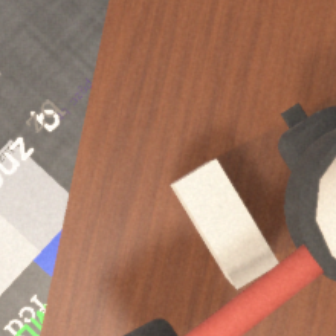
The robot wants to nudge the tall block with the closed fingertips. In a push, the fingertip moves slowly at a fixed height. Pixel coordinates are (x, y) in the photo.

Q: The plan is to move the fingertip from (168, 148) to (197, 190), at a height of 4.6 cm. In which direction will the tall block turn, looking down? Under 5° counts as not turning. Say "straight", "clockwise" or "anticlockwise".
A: straight

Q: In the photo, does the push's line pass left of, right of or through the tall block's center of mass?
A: Through it

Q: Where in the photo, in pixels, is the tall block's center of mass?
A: (221, 221)

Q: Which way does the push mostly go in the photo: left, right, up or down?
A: down
